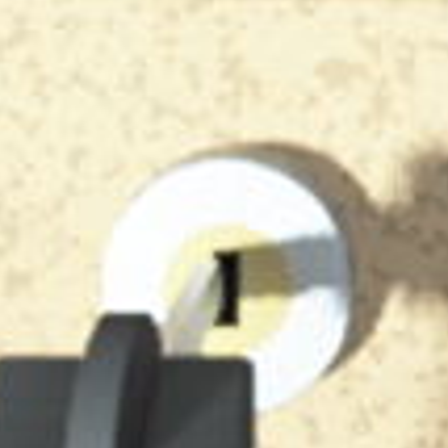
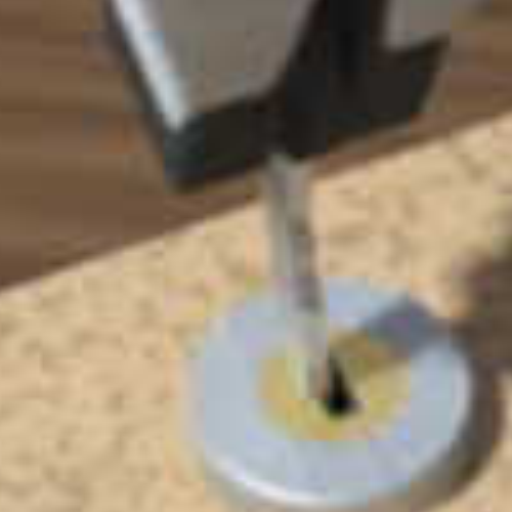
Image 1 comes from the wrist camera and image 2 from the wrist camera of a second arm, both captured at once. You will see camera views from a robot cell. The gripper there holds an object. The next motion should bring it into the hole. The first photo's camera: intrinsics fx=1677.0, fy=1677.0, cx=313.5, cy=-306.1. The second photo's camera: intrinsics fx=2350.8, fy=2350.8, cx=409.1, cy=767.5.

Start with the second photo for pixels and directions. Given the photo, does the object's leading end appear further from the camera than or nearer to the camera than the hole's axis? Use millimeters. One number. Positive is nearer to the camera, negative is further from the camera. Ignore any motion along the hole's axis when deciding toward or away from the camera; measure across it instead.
0.5
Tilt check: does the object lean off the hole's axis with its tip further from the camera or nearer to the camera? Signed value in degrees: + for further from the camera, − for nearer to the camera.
1
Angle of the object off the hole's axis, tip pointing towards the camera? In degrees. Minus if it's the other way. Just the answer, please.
-1
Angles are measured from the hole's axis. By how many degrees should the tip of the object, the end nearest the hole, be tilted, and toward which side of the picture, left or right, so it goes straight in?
2° to the left
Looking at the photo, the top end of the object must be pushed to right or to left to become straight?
right
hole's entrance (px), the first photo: (226, 288)
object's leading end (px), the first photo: (211, 288)
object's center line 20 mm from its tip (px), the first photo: (173, 361)
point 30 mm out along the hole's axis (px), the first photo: (187, 405)
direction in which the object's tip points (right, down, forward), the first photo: [0.09, 0.05, 0.99]
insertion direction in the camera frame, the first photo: [0.05, 0.06, 1.00]
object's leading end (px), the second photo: (314, 388)
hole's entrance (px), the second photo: (329, 384)
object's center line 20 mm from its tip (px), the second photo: (292, 226)
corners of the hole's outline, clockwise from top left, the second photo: (296, 359), (326, 348), (362, 410), (332, 422)
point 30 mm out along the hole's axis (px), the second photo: (315, 120)
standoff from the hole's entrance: 0.2 mm
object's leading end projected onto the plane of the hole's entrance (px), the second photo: (314, 390)
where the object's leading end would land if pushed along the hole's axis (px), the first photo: (211, 288)
